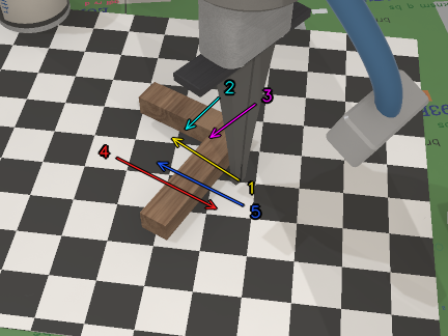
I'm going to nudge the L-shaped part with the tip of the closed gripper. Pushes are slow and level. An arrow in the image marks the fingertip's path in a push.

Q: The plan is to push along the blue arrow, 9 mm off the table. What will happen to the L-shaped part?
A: It slides, and turns clockwise by about 30° (seen from above).
